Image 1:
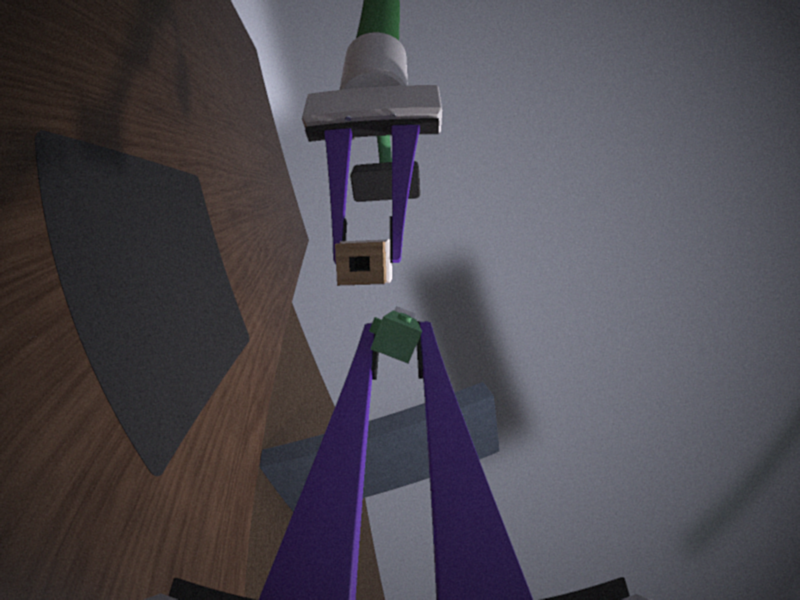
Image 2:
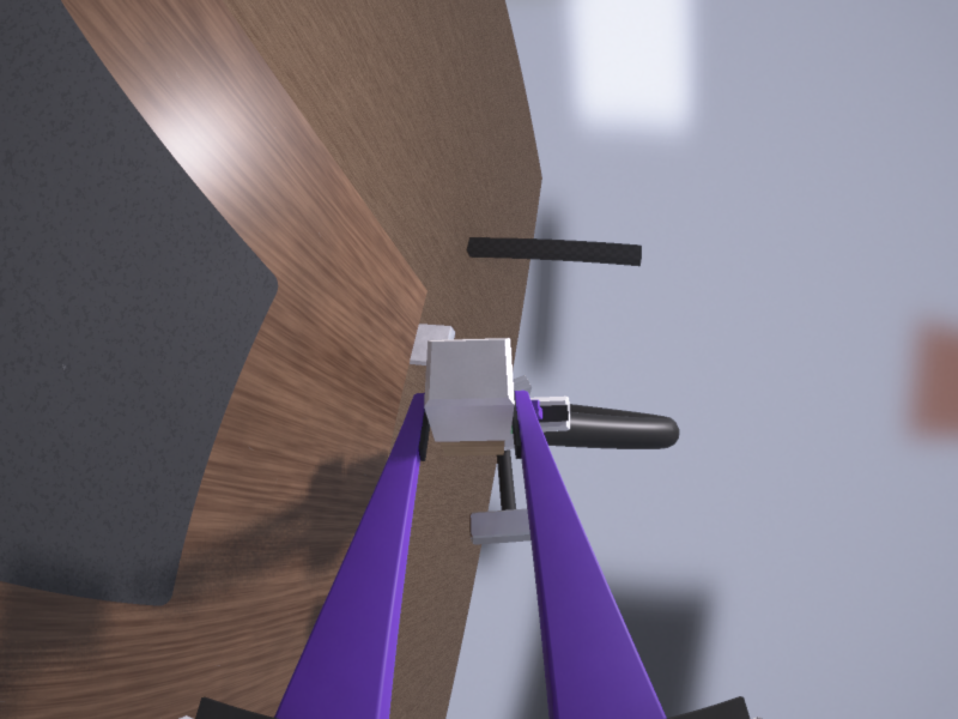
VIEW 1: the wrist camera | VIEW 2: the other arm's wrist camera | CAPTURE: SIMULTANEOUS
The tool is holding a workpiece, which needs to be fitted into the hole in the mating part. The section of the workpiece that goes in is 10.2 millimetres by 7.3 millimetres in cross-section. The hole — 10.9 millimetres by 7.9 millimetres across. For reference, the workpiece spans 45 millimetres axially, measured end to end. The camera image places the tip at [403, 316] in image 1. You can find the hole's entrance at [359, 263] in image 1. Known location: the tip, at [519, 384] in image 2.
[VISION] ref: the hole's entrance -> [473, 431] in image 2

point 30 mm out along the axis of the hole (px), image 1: [349, 267]
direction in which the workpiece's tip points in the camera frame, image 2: [0.02, -0.53, -0.85]
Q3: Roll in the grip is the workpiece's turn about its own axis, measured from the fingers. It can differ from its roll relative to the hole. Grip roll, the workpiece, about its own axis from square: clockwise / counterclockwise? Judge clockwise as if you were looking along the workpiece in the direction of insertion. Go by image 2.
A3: clockwise
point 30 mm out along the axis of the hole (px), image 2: [475, 454]
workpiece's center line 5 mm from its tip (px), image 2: [518, 389]
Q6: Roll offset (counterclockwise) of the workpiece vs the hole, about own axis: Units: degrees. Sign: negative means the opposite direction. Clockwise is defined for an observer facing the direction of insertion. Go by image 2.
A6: -23
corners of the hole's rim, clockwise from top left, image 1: [348, 256], [369, 255], [370, 271], [349, 272]
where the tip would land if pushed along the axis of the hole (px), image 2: [520, 376]
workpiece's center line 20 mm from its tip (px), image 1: [400, 325]
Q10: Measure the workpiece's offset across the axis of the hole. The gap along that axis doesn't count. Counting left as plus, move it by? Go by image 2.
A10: 19.4 mm
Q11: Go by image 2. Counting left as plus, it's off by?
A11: -19.4 mm
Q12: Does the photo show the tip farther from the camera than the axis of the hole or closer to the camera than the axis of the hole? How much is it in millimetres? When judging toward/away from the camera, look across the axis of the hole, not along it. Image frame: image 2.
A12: 27.9 mm farther
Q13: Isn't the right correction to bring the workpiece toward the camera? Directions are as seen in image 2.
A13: Yes
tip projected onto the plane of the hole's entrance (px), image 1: [403, 313]
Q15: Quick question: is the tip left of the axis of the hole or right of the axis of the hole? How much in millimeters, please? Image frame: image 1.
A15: 22.4 mm right
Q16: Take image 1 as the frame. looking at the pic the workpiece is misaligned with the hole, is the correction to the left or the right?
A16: to the left
